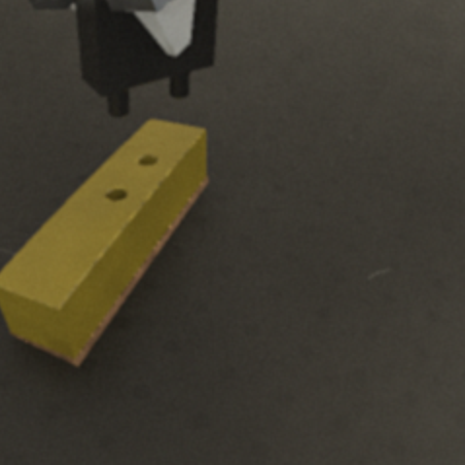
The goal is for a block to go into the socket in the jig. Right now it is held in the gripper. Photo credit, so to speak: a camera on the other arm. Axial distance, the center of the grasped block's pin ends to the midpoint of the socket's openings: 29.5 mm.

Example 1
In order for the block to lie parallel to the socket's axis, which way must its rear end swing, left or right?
left
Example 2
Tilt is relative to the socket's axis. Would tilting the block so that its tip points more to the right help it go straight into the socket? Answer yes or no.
yes
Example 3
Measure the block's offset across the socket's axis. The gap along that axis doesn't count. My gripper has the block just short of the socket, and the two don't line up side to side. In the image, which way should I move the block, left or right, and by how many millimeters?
Left, 9.0 mm
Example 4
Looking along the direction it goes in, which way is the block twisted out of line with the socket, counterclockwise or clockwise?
It's twisted 33° clockwise out of line.
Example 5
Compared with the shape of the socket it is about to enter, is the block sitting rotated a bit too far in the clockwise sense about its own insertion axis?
Yes
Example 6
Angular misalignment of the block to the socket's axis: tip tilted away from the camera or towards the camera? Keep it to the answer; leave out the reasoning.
away
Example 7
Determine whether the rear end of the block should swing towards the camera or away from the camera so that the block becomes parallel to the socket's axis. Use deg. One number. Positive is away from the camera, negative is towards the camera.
5
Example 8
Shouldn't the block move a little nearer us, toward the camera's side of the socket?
Yes
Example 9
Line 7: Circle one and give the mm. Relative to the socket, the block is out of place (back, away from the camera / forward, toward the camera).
Back, away from the camera, 2.7 mm
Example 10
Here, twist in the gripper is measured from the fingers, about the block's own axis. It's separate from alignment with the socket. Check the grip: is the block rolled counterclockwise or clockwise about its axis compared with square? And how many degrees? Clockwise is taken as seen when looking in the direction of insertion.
clockwise, 19°
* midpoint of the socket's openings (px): (132, 175)
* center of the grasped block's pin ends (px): (149, 103)
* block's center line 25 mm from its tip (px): (148, 41)
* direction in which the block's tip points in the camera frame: [-0.02, 0.64, 0.77]
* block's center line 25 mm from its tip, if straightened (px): (145, 39)
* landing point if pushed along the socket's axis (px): (155, 169)
